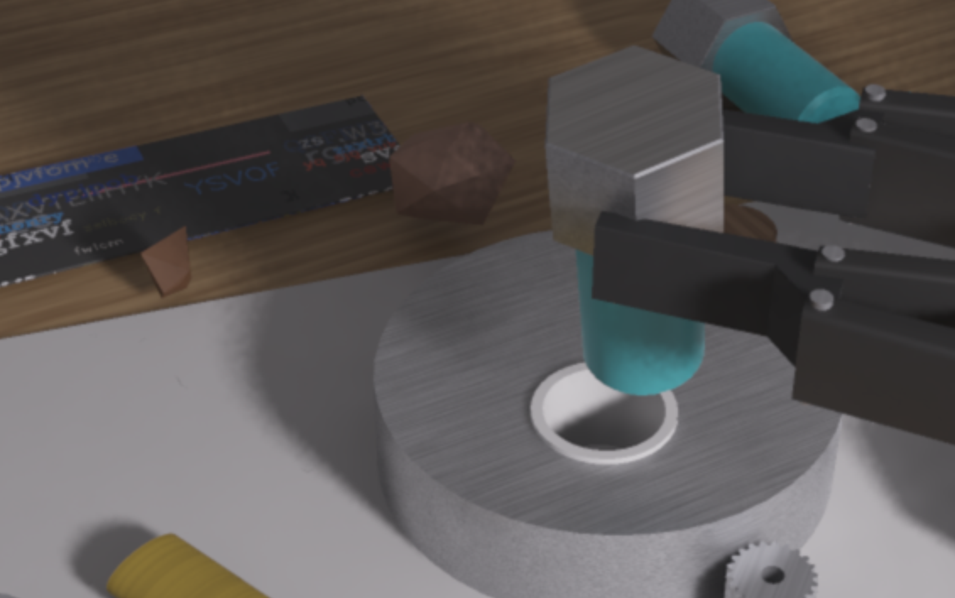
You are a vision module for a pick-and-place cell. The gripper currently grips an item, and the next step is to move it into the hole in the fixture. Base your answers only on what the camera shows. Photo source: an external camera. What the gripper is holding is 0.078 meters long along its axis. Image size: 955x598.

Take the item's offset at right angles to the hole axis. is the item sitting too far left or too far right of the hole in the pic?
too far right
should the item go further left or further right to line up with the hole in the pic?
further left
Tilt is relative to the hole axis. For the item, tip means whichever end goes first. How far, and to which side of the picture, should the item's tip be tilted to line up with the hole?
4° to the left
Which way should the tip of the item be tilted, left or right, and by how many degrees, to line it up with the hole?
Left, 4 degrees
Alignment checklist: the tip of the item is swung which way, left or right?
right
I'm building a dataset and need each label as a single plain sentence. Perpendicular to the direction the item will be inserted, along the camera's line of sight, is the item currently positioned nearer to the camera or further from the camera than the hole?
It is positioned nearer to the camera.
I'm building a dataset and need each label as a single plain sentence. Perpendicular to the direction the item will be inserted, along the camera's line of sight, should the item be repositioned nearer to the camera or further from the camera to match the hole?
It should be repositioned further from the camera.
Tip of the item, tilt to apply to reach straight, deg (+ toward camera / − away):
9°
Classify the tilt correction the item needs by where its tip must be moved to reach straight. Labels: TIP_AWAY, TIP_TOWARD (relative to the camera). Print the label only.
TIP_TOWARD
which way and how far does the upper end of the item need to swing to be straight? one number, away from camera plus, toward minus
+9°
